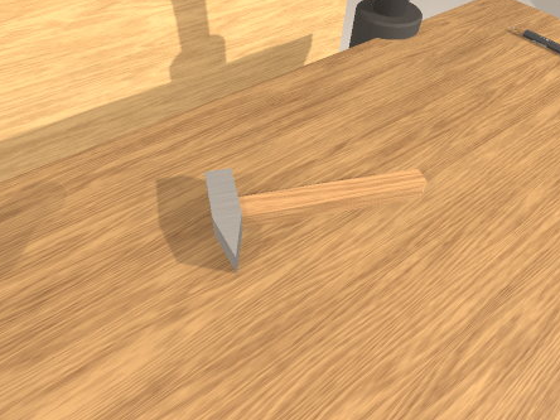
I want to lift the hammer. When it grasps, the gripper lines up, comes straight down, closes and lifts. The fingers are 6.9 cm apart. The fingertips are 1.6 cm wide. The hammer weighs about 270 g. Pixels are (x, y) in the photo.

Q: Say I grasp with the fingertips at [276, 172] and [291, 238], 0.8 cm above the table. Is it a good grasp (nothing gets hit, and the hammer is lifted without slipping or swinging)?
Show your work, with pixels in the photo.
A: Way in: clear.
The fingers overlap it by 0.8 cm from their tips.
Width at the pads: 2.0 cm
Once gripped, the pads press on it head-on.
Weight: about 270 g
Center of mass: [237, 208], 3.7 cm horizontally from the middle of where it's gripped
The pads can hold that.
Answer: Yes
